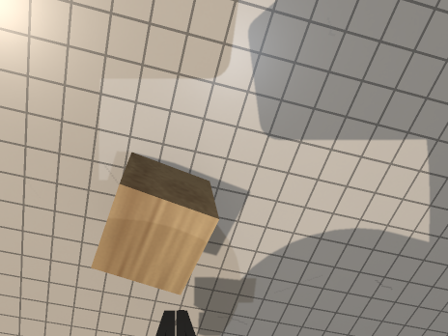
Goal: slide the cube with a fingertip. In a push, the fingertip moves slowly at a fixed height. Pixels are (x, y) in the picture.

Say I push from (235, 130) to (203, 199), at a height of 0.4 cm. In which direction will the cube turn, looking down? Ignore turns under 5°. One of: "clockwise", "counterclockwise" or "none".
clockwise
